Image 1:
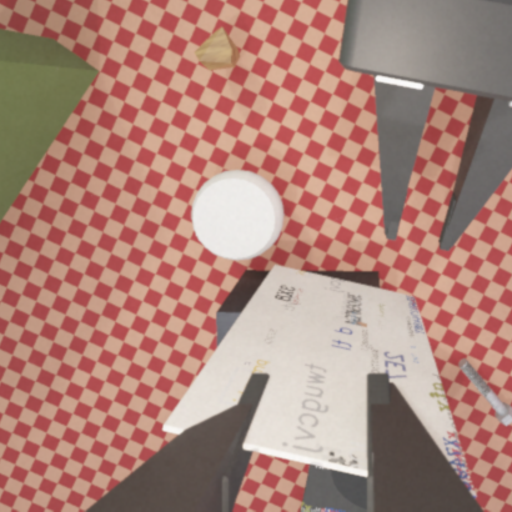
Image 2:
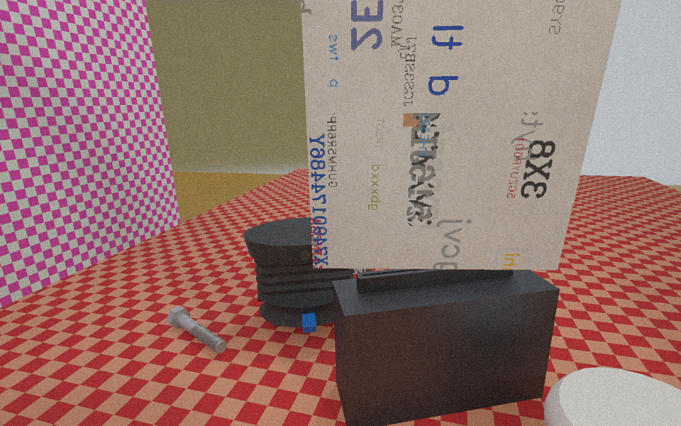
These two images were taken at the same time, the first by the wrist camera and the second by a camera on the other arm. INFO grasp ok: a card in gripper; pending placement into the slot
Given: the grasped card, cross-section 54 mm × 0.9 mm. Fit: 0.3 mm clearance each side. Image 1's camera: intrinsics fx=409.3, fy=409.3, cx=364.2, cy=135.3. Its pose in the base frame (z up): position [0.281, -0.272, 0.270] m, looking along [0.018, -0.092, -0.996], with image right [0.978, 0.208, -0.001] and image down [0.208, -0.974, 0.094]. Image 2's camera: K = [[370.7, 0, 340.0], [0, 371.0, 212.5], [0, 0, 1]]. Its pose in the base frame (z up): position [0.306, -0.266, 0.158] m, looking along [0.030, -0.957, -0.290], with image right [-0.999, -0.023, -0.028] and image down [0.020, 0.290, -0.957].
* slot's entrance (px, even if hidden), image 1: (299, 351)
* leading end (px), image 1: (344, 281)
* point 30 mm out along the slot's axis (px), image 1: (286, 402)
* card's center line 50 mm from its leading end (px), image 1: (334, 351)
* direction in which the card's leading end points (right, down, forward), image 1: [0.00, 0.00, 1.00]
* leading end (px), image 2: (433, 268)
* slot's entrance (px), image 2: (436, 267)
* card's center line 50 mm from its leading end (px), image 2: (457, 17)
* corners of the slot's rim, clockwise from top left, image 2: (364, 274), (503, 259), (505, 260), (365, 276)
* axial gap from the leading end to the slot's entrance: 0.0212 m
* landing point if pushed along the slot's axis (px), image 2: (429, 349)
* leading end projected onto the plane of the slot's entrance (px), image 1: (347, 259)
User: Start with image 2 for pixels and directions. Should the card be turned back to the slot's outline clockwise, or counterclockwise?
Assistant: counterclockwise
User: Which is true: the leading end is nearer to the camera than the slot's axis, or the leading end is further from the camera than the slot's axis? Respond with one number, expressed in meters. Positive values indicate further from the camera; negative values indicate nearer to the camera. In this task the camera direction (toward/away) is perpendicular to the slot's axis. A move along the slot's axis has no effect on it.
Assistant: -0.0467
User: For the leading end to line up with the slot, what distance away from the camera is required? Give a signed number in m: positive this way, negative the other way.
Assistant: 0.0467
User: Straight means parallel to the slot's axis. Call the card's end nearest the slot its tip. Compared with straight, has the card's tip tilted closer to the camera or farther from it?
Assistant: Farther from the camera.
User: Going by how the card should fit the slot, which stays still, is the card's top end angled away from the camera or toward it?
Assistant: The top end is angled 5 degrees toward the camera.
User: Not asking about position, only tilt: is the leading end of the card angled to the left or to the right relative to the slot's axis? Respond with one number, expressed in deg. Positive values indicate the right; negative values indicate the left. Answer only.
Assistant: -2
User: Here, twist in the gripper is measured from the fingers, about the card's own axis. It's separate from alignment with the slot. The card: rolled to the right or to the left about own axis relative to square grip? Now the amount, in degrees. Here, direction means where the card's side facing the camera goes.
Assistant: left, 13 deg
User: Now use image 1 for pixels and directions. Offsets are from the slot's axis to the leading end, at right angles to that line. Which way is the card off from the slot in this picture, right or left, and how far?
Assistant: Right, 12.4 mm
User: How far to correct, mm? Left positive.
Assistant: 12.4 mm
